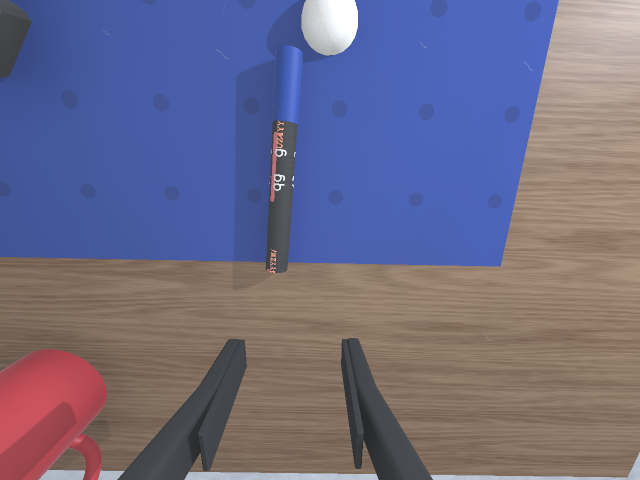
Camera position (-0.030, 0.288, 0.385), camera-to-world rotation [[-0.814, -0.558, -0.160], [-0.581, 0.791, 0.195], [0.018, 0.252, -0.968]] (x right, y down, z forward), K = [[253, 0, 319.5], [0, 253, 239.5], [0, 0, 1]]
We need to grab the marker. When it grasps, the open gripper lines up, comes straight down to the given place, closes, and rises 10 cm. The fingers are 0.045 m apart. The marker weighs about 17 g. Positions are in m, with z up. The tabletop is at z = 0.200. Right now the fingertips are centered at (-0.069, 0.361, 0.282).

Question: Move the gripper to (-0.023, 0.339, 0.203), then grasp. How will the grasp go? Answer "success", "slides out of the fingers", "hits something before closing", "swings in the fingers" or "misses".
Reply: success

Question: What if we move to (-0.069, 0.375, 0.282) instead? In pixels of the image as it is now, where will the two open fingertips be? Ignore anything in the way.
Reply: (230, 373) and (324, 372)

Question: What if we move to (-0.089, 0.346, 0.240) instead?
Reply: (303, 307) and (374, 307)
